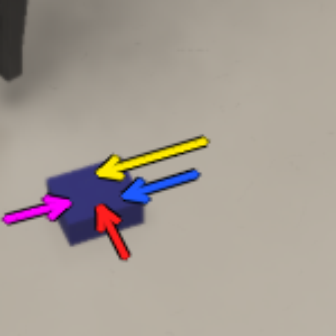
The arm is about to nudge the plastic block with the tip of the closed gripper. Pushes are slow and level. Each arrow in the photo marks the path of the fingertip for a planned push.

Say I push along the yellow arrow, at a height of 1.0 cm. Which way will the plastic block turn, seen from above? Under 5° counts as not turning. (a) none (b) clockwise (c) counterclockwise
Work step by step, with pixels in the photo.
The push goes from (204, 141) to (100, 172).
In the photo, it goes mostly left.
The center of mass is at (95, 201).
The push's line passes above the center of mass.
Pushing left, above the center of mass, turns it counterclockwise.
Answer: c
